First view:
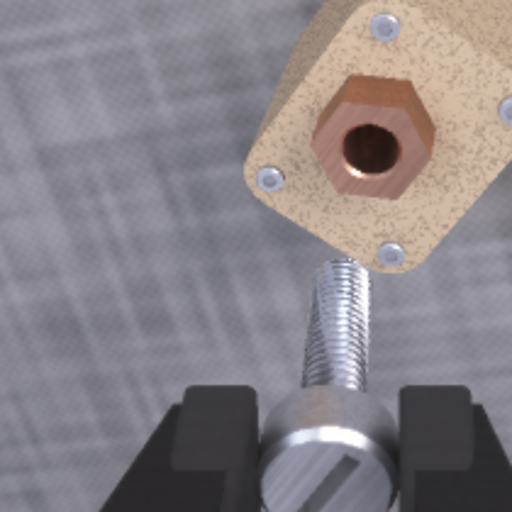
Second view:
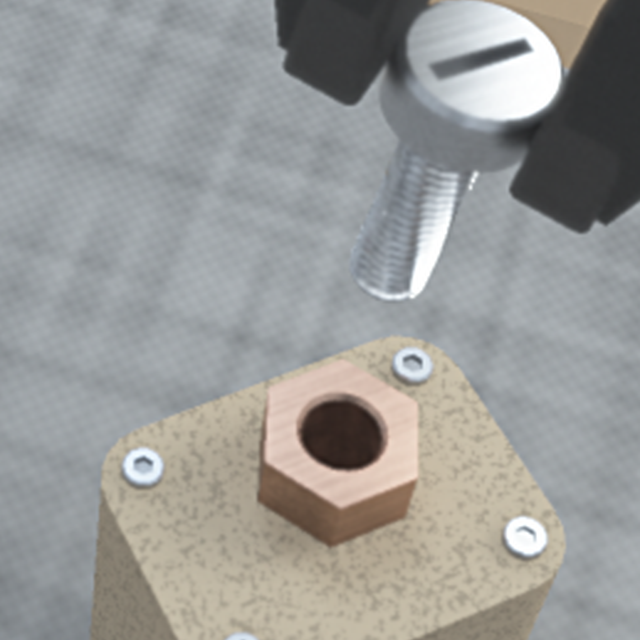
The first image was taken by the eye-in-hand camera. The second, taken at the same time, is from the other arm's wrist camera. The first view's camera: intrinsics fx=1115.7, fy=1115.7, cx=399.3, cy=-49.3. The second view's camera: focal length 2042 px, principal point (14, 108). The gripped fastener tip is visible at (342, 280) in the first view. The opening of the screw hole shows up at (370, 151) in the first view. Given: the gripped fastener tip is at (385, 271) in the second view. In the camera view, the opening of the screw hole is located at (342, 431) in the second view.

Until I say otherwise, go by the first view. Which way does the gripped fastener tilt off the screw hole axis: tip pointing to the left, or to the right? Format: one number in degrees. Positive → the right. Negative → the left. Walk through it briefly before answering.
Tip at (342, 280)
30 mm back along its center line: (328, 455)
If it were straight, that would be at (300, 458)
The difference has a component of 27.2 px to the right
At about 9.19 px/mm, that's 27.2 / 9.19 = 3.0 mm
Its back end leans asin(3.0 / 30) = 6° that way, so its tip points to the left
Final answer: -6
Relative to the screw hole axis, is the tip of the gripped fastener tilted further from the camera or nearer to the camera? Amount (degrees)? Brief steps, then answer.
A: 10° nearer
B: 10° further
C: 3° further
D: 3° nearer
If it were straight, the gripped fastener would be seen about 40° from end-on
It's seen about 37° from end-on
Its back end leans 40 - 37 = 3° nearer to the camera, so its tip points further from the camera
Final answer: C
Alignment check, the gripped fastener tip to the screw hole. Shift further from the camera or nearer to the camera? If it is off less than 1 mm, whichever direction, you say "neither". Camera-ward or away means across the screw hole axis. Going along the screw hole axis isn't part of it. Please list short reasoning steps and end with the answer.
The first view: tip at (342, 280), screw hole at (370, 151)
The second view: tip at (385, 271), screw hole at (342, 431)
Let g be the gap along the axis, d the offset away from the first view's camera, and s the offset to the right in the first view
s ≈ 0.4 mm
In the first view it looks 17.4 mm out along the axis: 0.55 g + 0.84 d = 17.4
In the second view it looks 16.9 mm out along the axis: 0.53 g - 0.75 d - 0.39 s = 16.9
Solving: g = 31.9 mm, d = -0.2 mm
Final answer: neither
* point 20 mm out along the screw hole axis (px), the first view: (352, 227)
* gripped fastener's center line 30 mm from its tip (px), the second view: (467, 90)
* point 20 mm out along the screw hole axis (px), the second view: (366, 334)
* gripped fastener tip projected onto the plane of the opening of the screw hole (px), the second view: (345, 433)
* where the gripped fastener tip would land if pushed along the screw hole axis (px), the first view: (372, 151)
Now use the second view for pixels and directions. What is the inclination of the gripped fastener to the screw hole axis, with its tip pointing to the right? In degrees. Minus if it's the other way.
-6
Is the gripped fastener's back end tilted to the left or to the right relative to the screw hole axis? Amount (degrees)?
right, 6°
